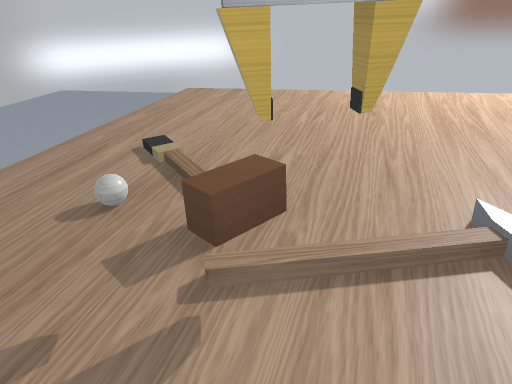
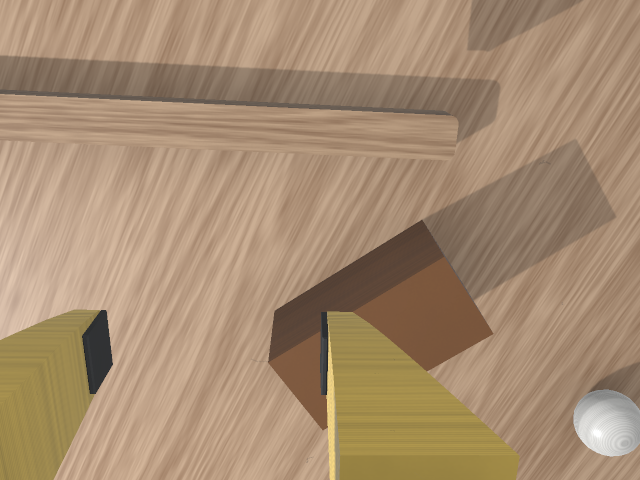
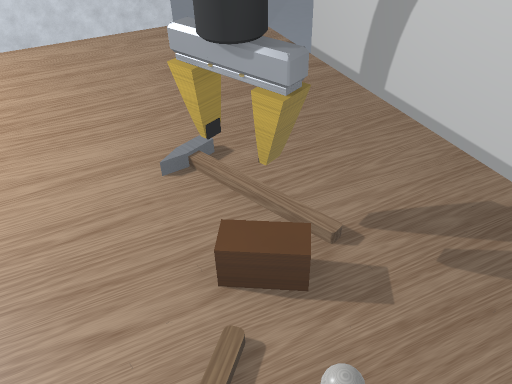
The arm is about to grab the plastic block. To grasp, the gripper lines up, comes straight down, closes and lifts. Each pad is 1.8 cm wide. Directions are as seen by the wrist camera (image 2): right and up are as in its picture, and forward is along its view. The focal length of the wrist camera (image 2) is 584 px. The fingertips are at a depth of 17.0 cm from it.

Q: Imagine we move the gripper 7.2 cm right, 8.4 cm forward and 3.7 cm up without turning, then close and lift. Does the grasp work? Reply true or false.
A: false

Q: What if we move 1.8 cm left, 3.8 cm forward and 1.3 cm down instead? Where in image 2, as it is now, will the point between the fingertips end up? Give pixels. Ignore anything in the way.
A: (184, 356)

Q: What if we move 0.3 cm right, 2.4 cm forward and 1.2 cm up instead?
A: (238, 290)

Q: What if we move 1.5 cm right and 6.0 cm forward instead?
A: (281, 312)

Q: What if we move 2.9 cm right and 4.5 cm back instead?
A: (312, 373)

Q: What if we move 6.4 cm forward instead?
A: (244, 311)

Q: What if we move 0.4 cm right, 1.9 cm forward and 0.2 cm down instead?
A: (238, 333)

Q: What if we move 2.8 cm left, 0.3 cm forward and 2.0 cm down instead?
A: (122, 405)
